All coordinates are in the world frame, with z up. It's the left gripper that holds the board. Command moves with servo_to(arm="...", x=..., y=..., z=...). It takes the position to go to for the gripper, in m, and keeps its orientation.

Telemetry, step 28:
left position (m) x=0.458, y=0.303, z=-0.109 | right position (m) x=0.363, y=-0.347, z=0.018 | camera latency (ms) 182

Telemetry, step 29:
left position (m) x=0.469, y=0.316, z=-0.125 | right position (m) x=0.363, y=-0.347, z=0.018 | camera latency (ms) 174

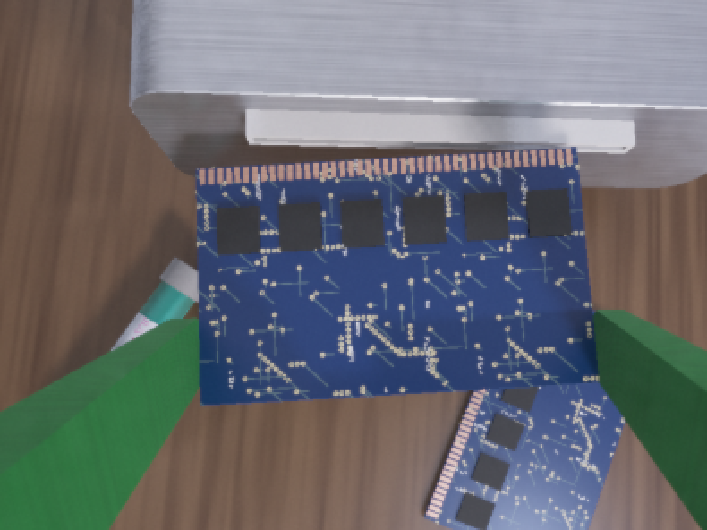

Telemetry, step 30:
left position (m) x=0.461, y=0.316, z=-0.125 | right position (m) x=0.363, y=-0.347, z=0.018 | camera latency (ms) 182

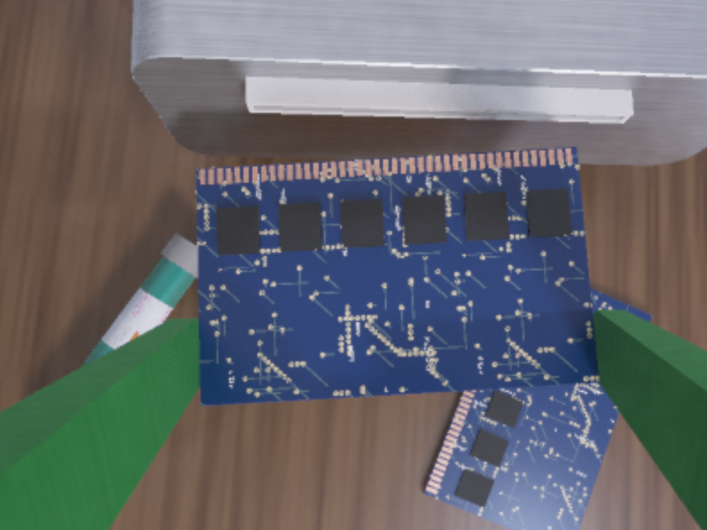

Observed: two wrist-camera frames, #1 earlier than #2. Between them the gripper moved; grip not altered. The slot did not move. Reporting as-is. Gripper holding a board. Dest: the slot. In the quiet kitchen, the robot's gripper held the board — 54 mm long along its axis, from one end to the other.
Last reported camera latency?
182 ms
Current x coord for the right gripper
0.363 m
